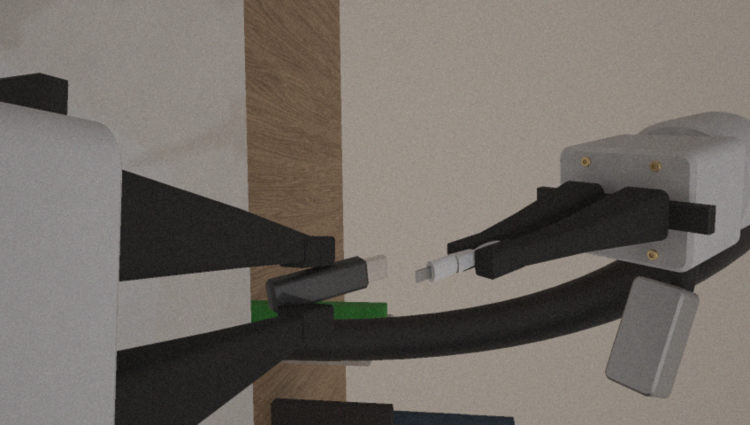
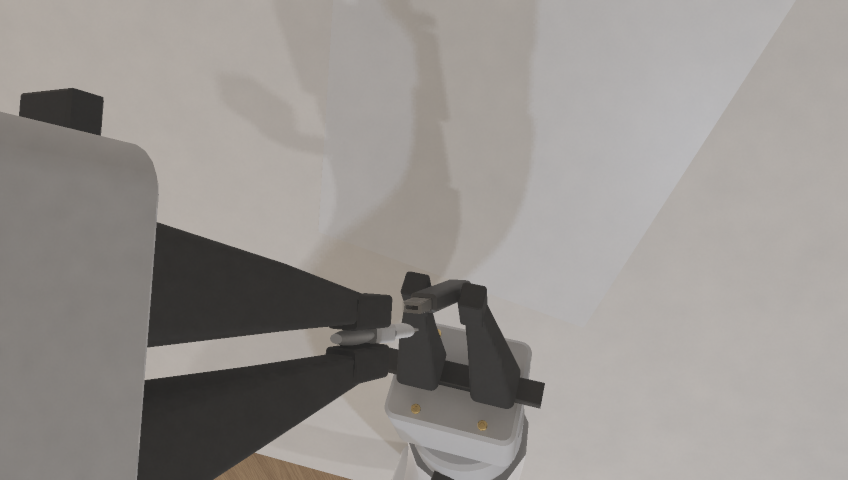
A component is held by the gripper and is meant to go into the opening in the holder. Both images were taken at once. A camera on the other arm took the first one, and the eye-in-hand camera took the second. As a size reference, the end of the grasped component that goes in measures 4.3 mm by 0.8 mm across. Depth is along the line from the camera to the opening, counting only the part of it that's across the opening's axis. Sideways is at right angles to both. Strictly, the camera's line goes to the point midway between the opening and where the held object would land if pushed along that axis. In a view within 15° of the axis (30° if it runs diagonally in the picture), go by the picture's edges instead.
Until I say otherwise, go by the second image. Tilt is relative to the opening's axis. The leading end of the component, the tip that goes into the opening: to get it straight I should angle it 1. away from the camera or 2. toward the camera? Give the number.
2
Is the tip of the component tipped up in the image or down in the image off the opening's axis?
down
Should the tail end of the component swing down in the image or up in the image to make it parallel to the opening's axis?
down
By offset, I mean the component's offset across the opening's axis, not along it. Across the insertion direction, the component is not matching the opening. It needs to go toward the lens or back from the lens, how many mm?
Back from the lens, 2.5 mm.
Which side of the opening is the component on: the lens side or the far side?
the lens side
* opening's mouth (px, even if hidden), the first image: (384, 265)
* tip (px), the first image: (416, 277)
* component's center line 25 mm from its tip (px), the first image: (466, 258)
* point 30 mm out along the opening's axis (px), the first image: (456, 245)
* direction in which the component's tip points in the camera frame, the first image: [-0.79, 0.20, -0.58]
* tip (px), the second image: (413, 329)
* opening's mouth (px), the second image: (411, 307)
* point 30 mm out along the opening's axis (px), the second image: (364, 326)
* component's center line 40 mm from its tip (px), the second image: (346, 337)
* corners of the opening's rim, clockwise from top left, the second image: (405, 305), (418, 306), (418, 310), (405, 309)
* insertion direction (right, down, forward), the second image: [0.45, -0.10, 0.89]
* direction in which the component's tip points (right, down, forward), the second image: [0.43, 0.07, 0.90]
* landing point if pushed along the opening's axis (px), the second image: (425, 323)
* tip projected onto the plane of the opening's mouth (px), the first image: (393, 283)
